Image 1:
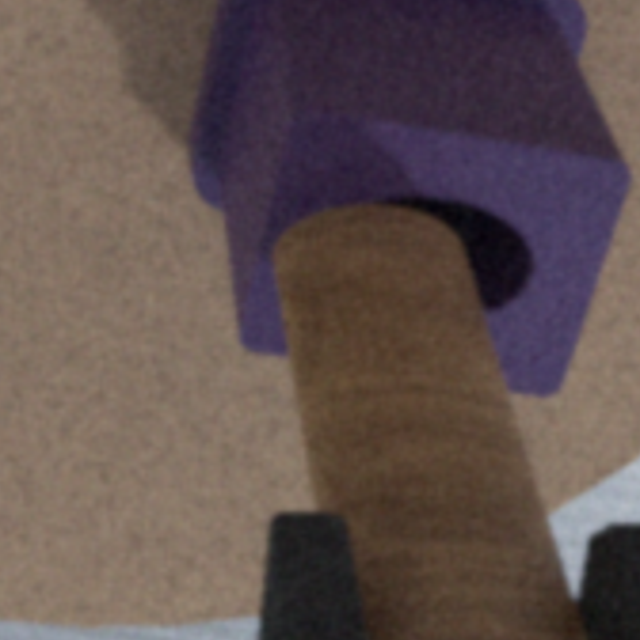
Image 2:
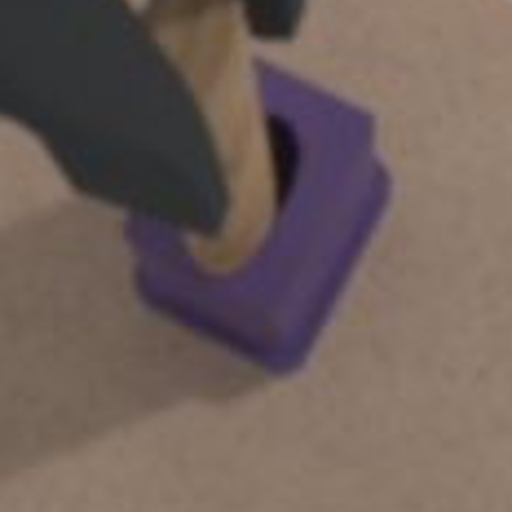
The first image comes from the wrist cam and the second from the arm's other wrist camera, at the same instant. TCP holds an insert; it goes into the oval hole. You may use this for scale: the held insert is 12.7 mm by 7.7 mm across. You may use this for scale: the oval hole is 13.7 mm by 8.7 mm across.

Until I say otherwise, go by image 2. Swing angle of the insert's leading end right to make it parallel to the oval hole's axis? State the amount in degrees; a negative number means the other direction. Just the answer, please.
0

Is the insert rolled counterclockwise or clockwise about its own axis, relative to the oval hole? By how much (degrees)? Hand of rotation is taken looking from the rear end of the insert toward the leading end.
8 degrees counterclockwise

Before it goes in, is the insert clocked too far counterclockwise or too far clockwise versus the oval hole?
counterclockwise

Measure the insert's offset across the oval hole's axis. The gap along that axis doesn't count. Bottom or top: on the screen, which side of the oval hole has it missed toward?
bottom

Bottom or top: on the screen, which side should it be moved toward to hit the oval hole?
top

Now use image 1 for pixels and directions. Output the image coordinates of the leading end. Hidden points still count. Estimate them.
(367, 254)

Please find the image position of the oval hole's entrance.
(431, 259)

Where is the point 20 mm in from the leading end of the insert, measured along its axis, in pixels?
(403, 401)

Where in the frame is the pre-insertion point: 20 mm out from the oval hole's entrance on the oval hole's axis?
(473, 406)

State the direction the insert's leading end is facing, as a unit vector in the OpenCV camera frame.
[0.01, -0.57, 0.82]

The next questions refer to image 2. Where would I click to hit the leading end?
(232, 213)

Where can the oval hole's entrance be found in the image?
(249, 175)

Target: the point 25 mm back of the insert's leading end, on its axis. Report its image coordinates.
(214, 154)

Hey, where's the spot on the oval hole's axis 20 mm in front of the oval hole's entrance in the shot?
(237, 125)

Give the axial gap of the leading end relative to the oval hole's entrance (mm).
0

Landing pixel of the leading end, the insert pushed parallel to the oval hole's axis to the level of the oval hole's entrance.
(232, 214)

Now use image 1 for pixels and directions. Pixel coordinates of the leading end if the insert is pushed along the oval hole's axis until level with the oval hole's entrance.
(367, 253)
